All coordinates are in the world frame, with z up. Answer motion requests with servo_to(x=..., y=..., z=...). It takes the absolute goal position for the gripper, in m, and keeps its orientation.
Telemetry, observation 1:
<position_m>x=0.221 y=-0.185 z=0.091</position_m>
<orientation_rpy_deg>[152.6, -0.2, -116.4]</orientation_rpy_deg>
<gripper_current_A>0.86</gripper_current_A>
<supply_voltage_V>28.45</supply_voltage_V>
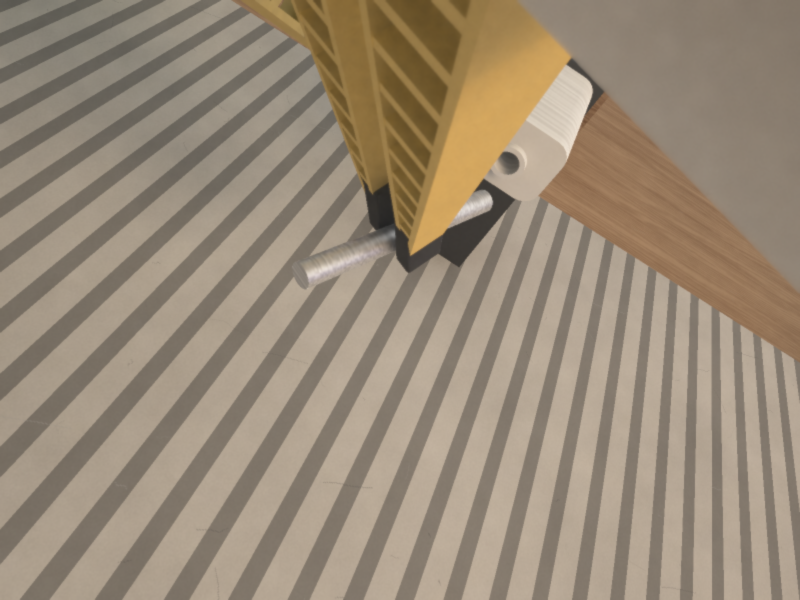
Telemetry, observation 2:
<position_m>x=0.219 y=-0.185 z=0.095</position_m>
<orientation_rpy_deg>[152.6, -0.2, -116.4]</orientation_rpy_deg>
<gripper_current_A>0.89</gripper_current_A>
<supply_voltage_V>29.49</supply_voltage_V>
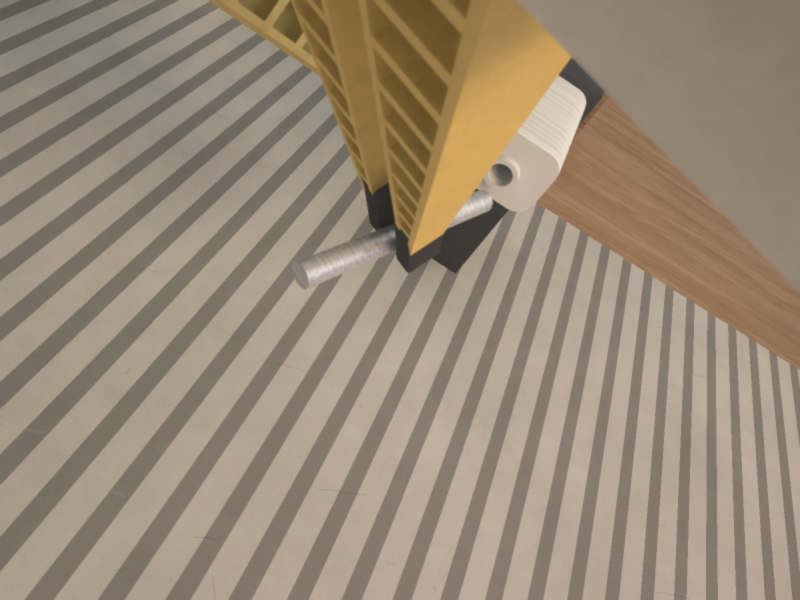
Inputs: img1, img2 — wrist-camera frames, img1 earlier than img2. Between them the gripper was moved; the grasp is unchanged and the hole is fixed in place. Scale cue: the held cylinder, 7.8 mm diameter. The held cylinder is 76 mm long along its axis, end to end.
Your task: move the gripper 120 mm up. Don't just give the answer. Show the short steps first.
Now at x=0.219 y=-0.185 z=0.095
Move by x=0.000 y=0.000 z=0.120
x: 0.219 + 0.000 = 0.219
y: -0.185 + 0.000 = -0.185
z: 0.095 + 0.120 = 0.215
=> servo_to(x=0.219, y=-0.185, z=0.215)
